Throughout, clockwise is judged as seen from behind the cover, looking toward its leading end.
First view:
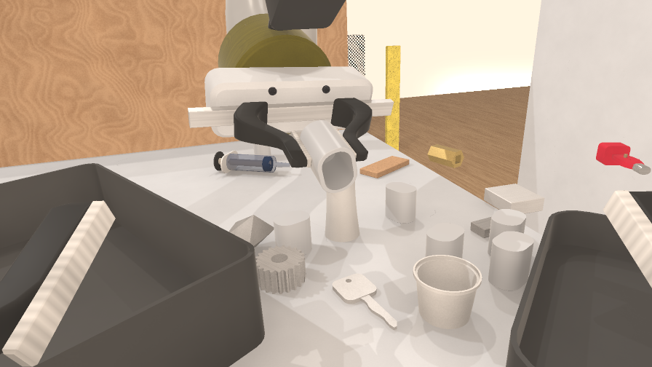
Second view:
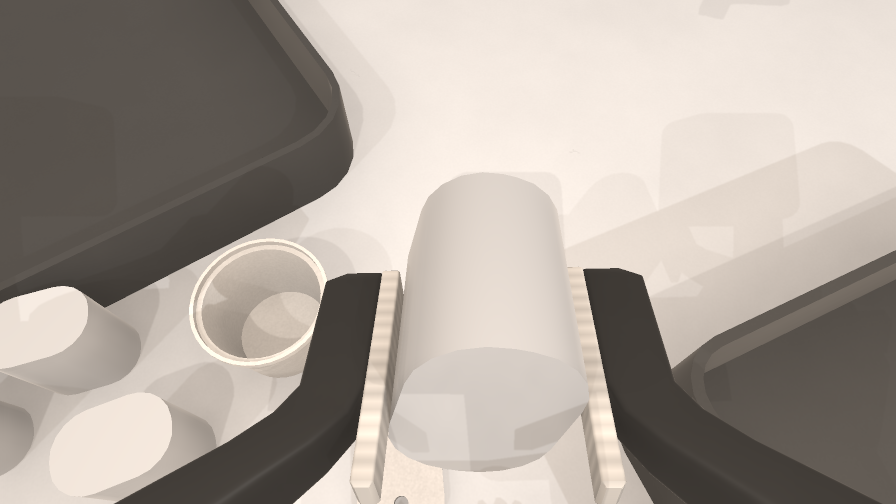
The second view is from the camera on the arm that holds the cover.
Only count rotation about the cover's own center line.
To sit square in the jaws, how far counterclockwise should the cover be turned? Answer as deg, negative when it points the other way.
17.6
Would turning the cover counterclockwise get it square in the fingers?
yes
